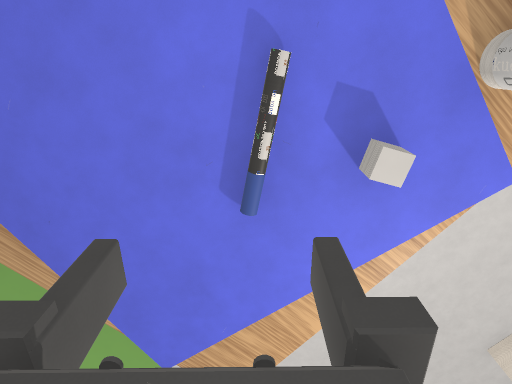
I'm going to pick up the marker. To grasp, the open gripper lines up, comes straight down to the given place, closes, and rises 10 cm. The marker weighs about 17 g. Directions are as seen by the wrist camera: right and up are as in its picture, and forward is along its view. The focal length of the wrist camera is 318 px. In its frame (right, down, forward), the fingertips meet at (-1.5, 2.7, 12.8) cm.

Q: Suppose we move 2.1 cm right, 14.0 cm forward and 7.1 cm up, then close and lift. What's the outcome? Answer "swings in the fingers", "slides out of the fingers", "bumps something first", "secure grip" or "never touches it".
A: slides out of the fingers

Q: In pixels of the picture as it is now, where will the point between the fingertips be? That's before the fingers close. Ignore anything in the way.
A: (262, 140)

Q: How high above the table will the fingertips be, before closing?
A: 1.1 cm
